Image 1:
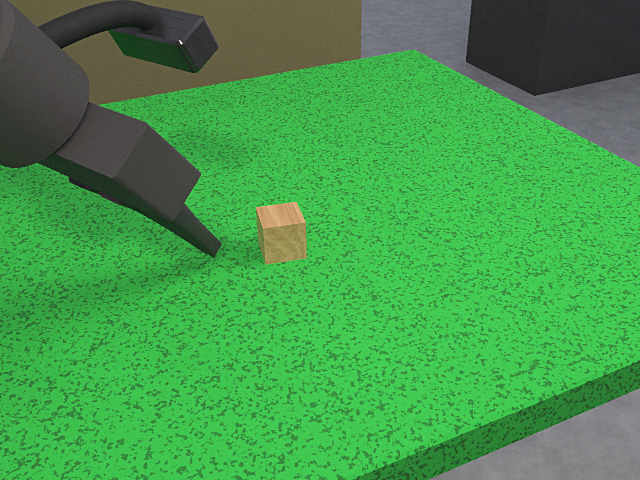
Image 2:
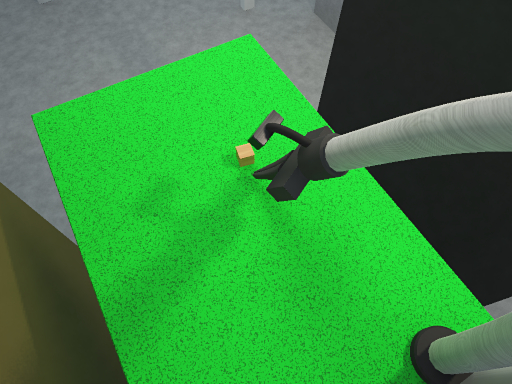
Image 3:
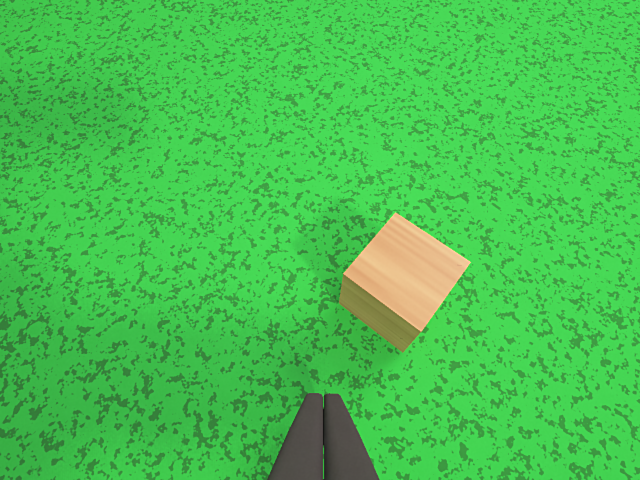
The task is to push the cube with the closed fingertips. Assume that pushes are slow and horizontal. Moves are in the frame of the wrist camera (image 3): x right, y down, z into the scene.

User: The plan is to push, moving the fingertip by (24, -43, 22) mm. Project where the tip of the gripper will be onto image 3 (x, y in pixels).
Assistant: (385, 267)

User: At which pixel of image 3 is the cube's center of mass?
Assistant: (399, 284)

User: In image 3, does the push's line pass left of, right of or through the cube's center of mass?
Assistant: Left of it

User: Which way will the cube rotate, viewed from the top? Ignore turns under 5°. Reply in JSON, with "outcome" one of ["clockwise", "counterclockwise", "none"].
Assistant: {"outcome": "clockwise"}

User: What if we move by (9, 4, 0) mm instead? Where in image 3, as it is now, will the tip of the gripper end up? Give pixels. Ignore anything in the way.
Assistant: (351, 420)

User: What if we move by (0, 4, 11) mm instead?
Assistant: (322, 407)

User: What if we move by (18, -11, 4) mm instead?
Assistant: (378, 370)
